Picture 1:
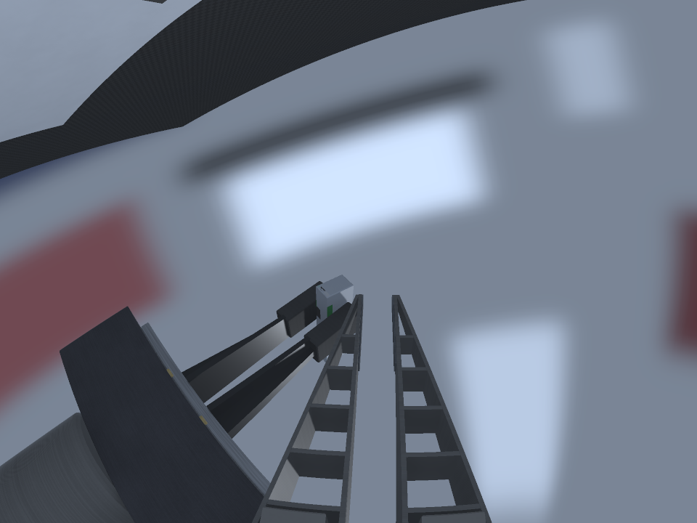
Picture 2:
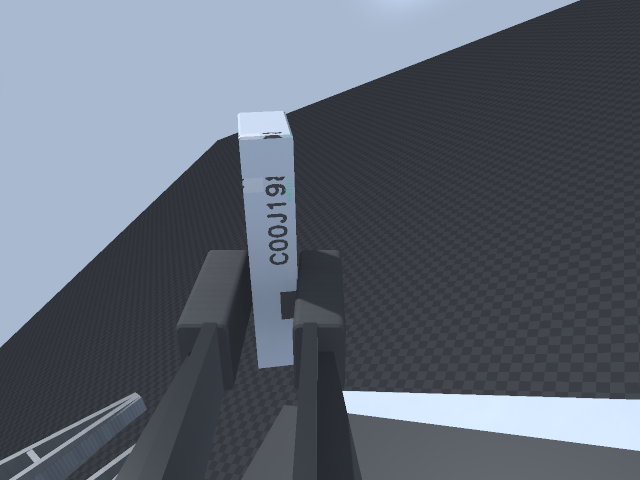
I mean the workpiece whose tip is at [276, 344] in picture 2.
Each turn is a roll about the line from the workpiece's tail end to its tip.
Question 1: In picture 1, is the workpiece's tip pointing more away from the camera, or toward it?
toward
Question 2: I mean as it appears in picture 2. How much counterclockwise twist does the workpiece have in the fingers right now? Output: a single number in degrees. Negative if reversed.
9
